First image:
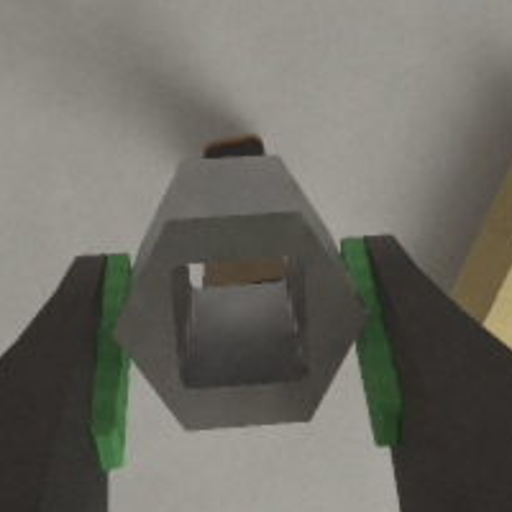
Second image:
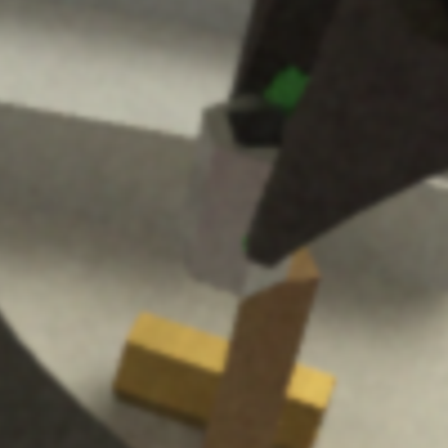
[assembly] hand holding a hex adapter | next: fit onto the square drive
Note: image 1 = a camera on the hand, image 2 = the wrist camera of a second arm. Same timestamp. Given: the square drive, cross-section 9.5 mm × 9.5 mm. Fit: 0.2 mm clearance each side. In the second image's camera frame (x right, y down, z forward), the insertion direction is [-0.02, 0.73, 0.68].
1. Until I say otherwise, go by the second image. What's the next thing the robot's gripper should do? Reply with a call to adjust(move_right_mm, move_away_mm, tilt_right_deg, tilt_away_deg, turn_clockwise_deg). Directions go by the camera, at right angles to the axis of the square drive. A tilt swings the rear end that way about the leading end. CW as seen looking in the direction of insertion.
adjust(8.9, 4.6, 0, 0, -8)
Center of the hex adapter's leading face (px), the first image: [235, 238]
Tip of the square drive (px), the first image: [254, 326]
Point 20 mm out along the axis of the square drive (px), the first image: [262, 402]
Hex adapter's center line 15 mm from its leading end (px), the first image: [238, 280]
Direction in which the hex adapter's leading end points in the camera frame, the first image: [-0.07, -0.26, 0.96]
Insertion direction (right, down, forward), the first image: [-0.07, -0.26, 0.96]
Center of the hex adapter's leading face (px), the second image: [231, 259]
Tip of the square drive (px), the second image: [286, 261]
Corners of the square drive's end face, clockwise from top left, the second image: [251, 244], [302, 241], [322, 277], [269, 282]
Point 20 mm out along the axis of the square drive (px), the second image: [310, 165]
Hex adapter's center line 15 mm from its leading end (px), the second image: [247, 187]
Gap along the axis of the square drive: 1.2 mm
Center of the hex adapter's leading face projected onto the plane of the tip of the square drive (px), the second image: [230, 265]
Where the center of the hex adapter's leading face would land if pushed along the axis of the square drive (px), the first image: [235, 236]
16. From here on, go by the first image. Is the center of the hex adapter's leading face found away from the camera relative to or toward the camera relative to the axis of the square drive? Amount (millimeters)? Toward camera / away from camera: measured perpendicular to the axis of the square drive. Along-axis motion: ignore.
10.0 mm toward
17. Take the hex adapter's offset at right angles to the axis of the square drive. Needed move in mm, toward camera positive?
-10.0 mm
